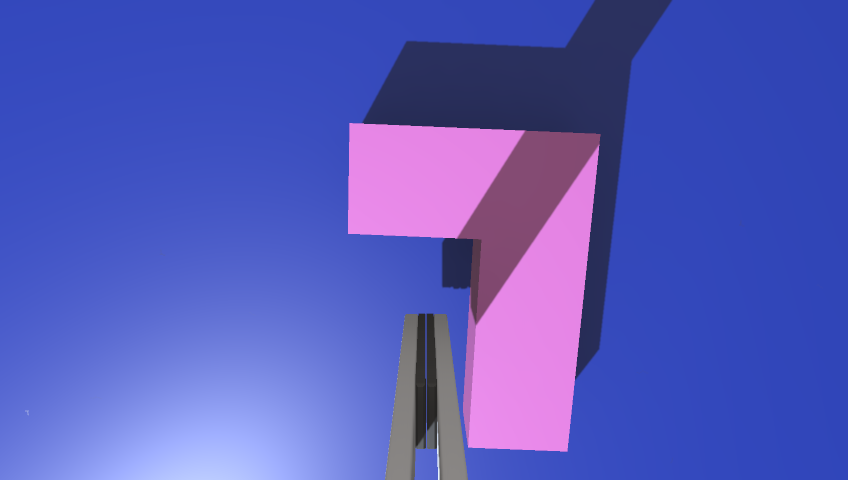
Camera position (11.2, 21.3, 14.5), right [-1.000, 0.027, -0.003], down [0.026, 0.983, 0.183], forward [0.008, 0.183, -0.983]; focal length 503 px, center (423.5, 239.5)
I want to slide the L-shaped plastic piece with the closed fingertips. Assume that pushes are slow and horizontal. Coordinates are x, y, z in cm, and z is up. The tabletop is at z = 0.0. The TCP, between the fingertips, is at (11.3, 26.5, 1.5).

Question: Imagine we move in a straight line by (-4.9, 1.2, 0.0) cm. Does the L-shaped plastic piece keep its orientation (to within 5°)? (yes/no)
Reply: no
